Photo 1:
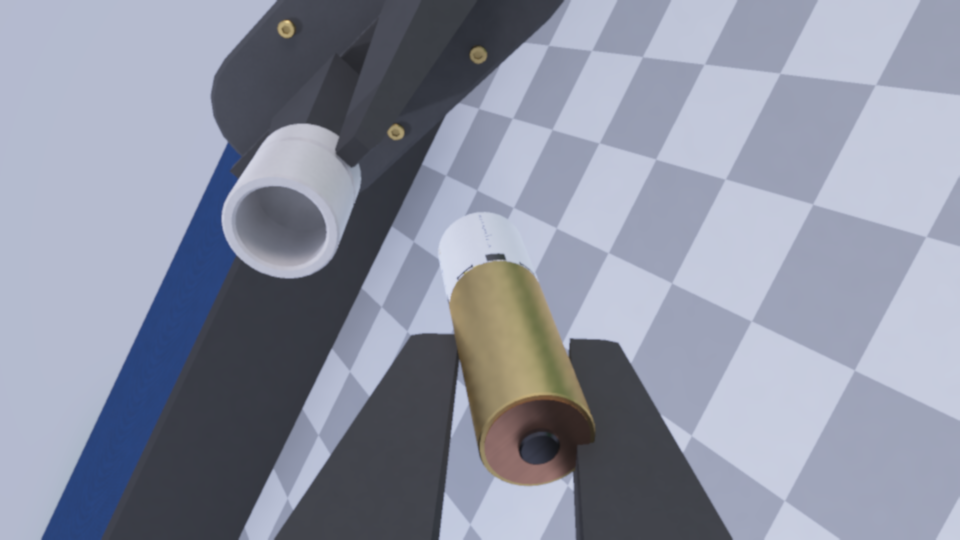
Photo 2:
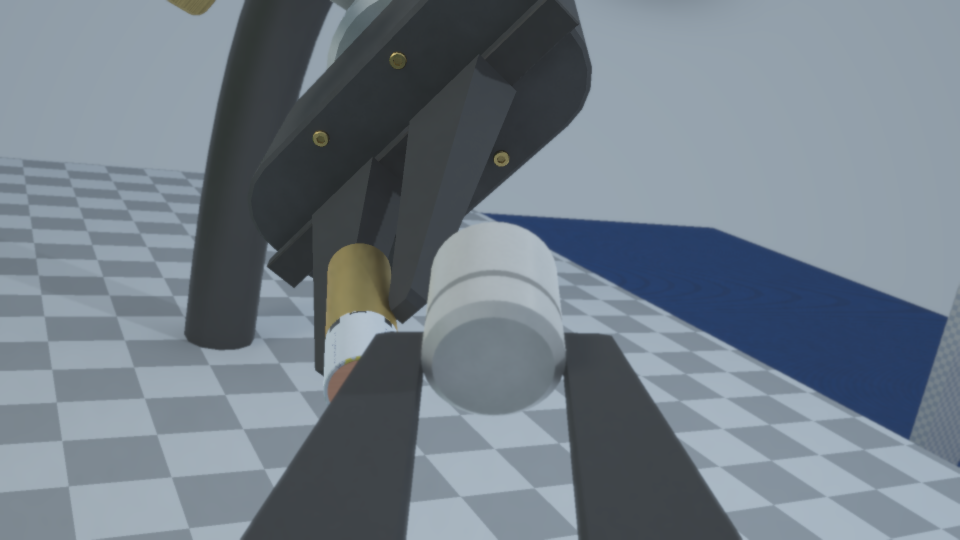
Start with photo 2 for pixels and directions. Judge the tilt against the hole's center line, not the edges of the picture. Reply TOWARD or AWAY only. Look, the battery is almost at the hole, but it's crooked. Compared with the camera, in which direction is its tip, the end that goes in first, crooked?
TOWARD
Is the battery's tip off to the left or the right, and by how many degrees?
The right, 8°
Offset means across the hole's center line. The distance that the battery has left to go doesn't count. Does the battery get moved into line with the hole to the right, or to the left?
right
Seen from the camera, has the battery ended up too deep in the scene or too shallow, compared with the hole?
Too deep
